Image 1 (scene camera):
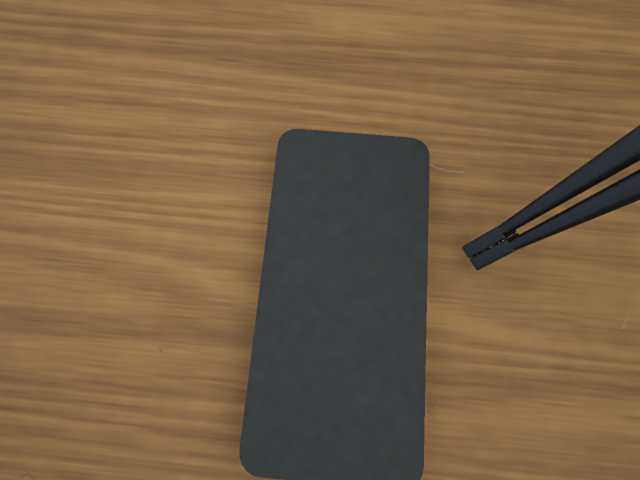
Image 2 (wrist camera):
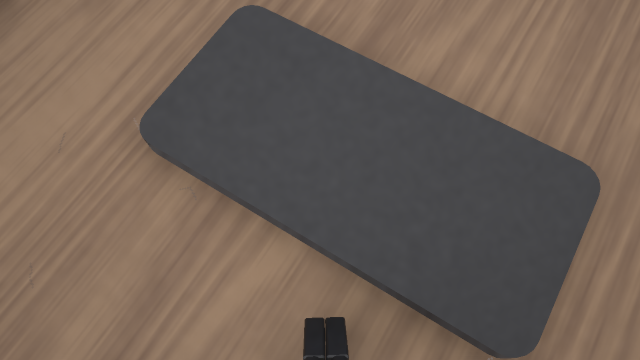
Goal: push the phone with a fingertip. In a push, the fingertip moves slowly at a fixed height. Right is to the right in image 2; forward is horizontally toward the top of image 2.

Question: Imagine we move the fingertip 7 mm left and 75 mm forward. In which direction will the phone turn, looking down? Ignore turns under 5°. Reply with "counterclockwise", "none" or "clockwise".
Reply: clockwise

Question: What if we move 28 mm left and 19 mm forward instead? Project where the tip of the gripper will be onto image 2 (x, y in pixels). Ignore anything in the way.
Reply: (244, 282)

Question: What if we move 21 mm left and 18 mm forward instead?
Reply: (264, 285)
